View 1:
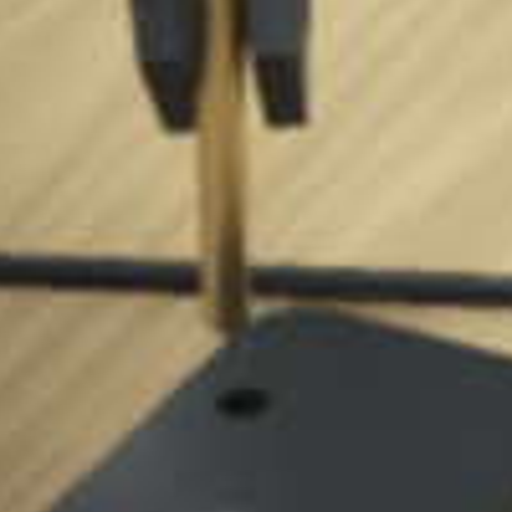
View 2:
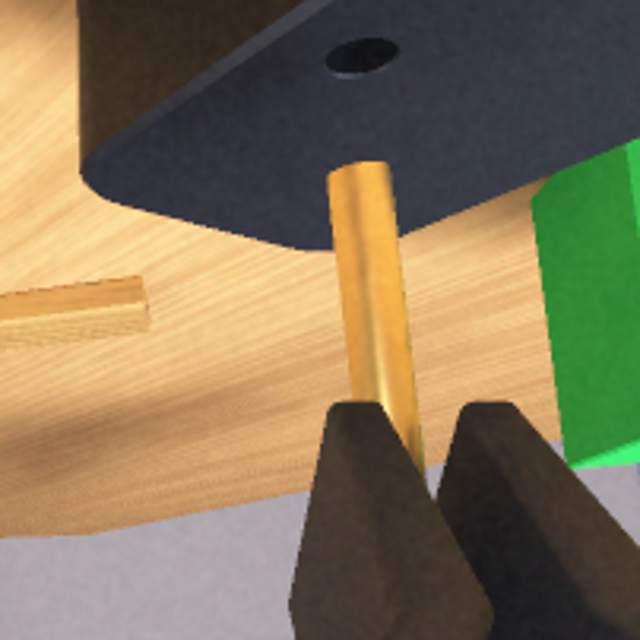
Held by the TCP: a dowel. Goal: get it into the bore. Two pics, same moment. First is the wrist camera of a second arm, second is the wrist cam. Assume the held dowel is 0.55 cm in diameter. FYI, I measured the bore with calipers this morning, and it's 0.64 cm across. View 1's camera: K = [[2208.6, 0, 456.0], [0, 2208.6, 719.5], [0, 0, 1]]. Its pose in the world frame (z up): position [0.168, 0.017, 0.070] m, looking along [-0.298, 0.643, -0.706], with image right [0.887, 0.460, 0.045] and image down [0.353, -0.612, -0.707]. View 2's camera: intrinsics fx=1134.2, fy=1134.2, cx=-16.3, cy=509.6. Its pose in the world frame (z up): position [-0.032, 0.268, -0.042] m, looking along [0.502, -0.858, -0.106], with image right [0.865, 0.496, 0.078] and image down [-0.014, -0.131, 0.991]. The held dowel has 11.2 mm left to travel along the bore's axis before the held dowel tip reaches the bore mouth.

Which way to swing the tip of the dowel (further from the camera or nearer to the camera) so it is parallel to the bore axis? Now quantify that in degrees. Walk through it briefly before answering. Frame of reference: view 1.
Tip at (226, 322)
30 mm back along its center line: (221, 94)
If it were straight, that would be at (197, 85)
The difference has a component of 10.5 px nearer to the camera
At about 4.27 px/mm, that's 10.5 / 4.27 = 2.5 mm
Its tail end leans asin(2.5 / 30) = 5° that way, so its tip points further from the camera
Answer: Nearer, 5 degrees

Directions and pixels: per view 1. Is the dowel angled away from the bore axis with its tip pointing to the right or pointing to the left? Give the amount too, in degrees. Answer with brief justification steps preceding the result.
Tip at (226, 322)
30 mm back along its center line: (221, 94)
If it were straight, that would be at (197, 85)
The difference has a component of 22.4 px to the right
At about 9.29 px/mm, that's 22.4 / 9.29 = 2.4 mm
Its tail end leans asin(2.4 / 30) = 5° that way, so its tip points to the left
Answer: Left, 5 degrees

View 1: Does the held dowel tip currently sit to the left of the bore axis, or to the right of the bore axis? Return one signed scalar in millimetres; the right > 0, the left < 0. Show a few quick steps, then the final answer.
Tip at (226, 322), bore at (243, 401)
Gap along the axis ≈ 11.2 mm
Pushed straight in, it lands at (236, 402)
Its miss has a component of 6.8 px to the left
Scale that way ≈ 8.3 px/mm
Offset = 6.8 / 8.3 = 0.8 mm
Answer: -0.8
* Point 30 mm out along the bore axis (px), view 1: (216, 178)
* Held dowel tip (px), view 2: (358, 172)
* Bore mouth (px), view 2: (360, 58)
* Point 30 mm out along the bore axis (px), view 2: (377, 371)
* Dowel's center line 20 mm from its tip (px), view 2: (383, 388)
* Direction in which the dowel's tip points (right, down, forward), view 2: [-0.09, -0.99, 0.08]
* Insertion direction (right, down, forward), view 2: [0.00, -0.99, 0.15]
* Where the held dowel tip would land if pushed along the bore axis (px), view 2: (352, 58)
